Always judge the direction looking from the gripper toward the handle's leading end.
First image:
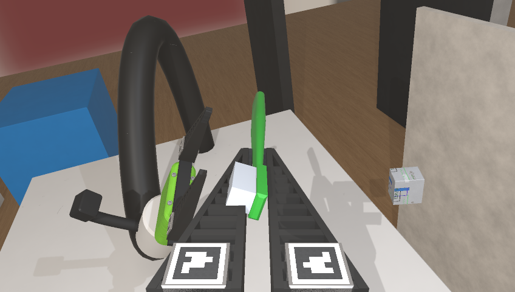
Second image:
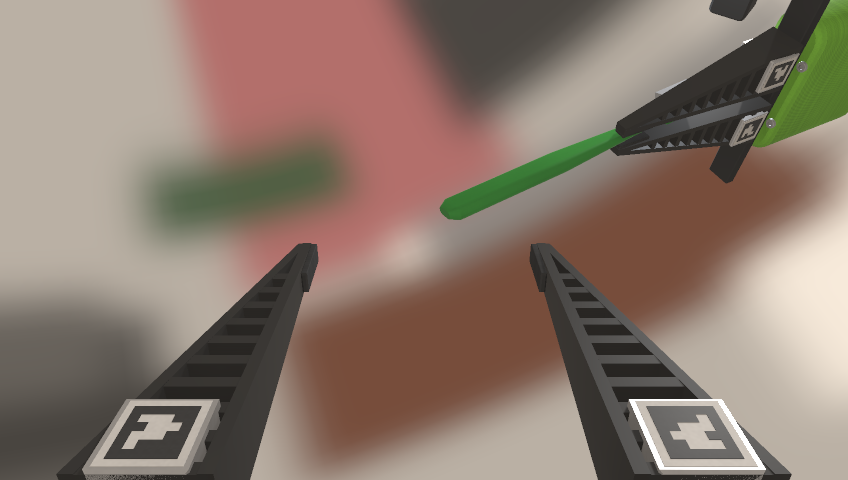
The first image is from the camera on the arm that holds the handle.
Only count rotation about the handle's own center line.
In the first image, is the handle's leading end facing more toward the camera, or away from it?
away
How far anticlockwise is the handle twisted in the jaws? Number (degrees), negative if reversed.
-18
